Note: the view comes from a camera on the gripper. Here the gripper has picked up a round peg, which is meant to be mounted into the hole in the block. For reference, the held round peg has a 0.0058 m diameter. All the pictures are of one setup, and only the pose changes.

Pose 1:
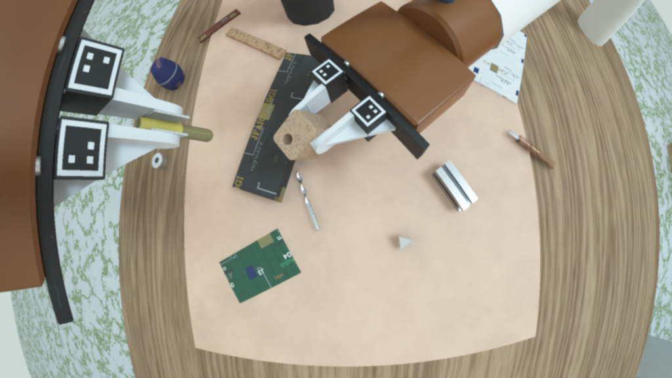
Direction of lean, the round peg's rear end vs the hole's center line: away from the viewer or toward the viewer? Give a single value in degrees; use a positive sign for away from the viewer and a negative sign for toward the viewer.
+1
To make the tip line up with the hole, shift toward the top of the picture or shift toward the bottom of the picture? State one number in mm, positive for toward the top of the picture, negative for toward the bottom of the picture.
-0.3
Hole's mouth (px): (287, 139)
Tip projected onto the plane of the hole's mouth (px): (290, 138)
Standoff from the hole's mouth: 62.3 mm

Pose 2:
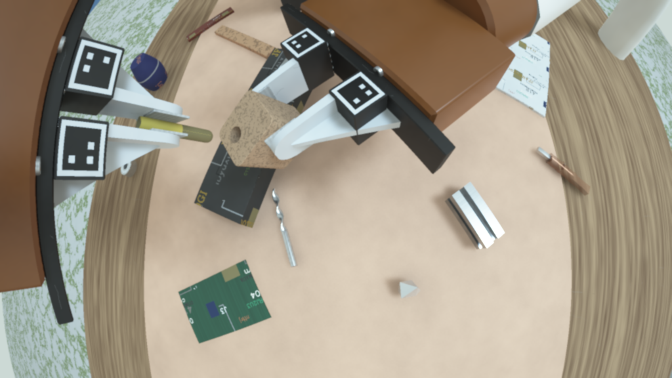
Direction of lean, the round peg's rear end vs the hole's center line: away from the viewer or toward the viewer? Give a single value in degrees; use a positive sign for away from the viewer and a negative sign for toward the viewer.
-1
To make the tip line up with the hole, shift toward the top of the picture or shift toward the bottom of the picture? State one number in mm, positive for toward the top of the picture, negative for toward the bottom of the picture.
+2.8
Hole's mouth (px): (235, 134)
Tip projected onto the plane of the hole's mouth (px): (218, 138)
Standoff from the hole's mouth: 3.9 mm

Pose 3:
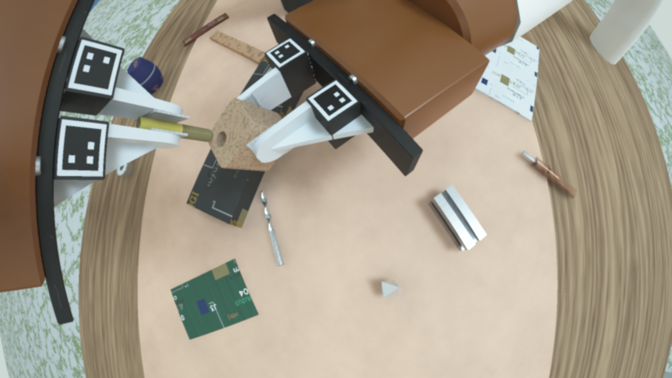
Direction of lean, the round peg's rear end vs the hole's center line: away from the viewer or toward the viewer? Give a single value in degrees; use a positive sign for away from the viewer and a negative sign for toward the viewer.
0
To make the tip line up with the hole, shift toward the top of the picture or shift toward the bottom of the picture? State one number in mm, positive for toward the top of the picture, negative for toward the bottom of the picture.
-0.5
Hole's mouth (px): (221, 139)
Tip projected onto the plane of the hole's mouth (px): (221, 138)
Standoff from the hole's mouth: 5.8 mm

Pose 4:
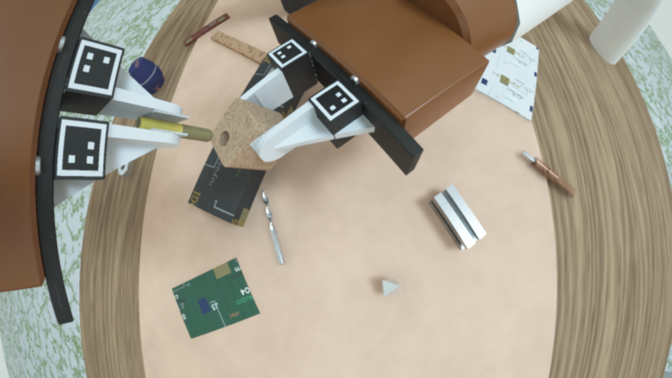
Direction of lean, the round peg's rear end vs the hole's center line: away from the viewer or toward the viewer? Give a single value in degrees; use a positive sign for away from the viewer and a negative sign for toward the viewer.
0
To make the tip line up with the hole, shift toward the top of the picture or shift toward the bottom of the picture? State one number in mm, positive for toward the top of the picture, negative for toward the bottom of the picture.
0.0
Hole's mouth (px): (224, 138)
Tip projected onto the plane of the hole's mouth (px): (224, 138)
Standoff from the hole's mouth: 7.6 mm

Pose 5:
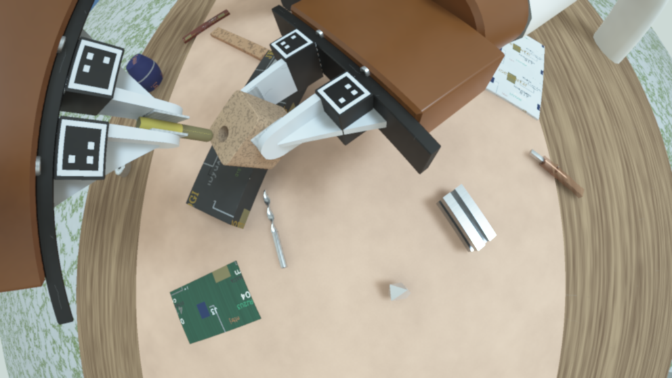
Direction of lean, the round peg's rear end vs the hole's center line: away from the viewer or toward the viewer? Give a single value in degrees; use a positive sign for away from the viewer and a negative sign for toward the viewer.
0
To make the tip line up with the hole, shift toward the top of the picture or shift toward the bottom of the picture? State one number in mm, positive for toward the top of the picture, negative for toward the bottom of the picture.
+1.9
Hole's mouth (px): (223, 134)
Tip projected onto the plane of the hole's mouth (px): (213, 136)
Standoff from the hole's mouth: 0.8 mm
